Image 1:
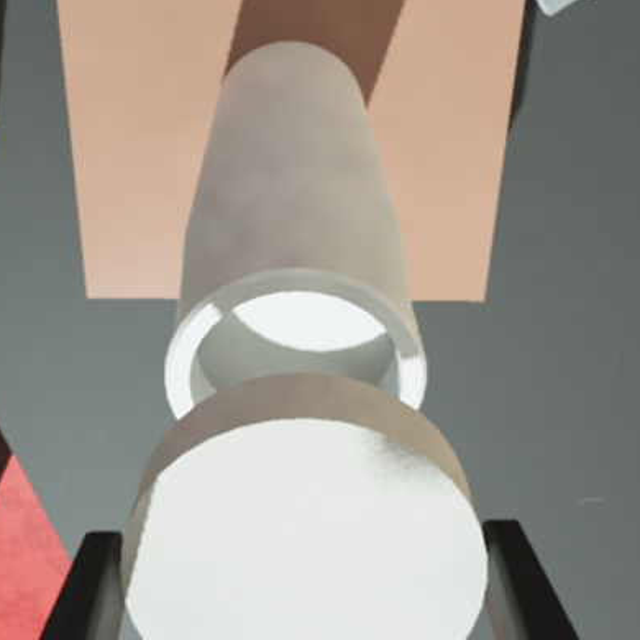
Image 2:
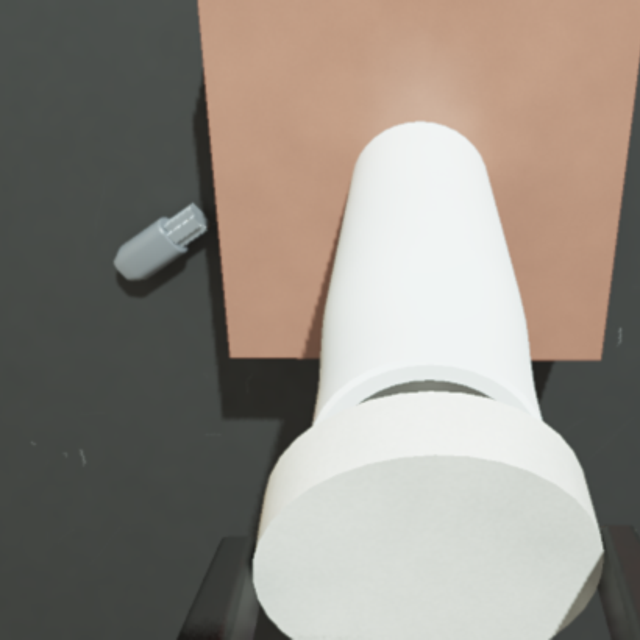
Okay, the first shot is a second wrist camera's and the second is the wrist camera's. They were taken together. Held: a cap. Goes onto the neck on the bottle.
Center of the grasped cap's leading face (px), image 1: (303, 517)
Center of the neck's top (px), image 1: (296, 383)
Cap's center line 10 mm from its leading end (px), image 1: (303, 569)
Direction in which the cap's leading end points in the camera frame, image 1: [0.01, -0.27, 0.96]
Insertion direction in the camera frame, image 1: [-0.01, -0.39, 0.92]
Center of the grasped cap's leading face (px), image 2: (426, 508)
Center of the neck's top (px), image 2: (428, 460)
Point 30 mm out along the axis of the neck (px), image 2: (432, 604)
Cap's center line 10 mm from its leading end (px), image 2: (429, 567)
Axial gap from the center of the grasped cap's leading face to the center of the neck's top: 0.020 m
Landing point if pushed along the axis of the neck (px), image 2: (424, 422)
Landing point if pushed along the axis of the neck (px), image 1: (300, 423)
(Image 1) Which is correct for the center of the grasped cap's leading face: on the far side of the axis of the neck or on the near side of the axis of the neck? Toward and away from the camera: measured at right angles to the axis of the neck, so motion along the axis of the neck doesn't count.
Far side
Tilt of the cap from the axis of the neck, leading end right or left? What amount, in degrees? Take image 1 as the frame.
Right, 1°
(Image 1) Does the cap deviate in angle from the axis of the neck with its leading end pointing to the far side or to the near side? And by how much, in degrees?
Far side, 7°
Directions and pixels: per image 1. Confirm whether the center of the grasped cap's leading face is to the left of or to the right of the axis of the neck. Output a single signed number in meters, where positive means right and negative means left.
0.001
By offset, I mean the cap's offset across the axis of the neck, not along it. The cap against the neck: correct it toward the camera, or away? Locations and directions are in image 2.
away
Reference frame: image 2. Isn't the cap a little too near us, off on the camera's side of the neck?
Yes
